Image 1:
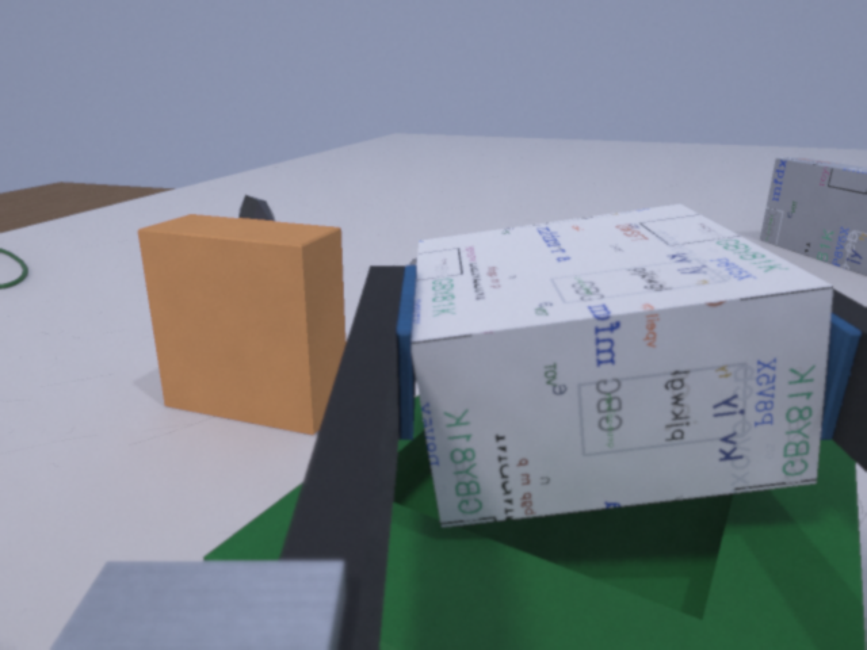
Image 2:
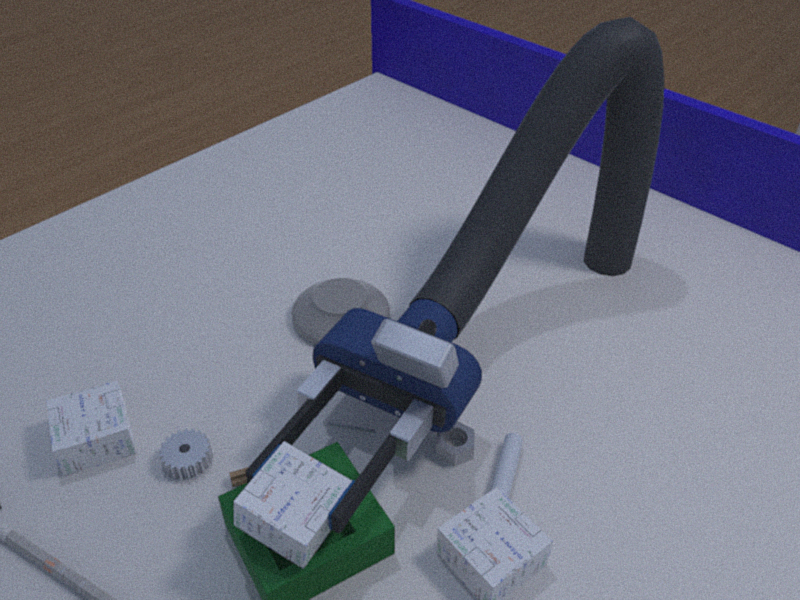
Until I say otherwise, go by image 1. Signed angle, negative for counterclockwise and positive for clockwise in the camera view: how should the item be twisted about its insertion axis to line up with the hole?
30.2°

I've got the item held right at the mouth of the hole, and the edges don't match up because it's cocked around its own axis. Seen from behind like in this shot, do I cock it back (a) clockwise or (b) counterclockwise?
a

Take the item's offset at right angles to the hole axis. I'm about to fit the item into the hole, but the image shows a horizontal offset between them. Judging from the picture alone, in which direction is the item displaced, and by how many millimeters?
Right, 2 mm.

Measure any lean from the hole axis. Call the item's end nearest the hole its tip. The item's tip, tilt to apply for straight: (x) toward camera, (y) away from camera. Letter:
x

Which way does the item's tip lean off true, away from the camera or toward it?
Away

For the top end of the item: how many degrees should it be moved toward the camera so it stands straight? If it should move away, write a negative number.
-2.5°

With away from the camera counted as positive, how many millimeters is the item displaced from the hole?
5 mm

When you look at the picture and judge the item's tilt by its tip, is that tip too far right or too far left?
The tip is too far right.

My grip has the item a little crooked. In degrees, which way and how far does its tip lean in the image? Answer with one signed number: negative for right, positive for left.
-8.5°

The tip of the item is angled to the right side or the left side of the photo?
It is angled to the right side.
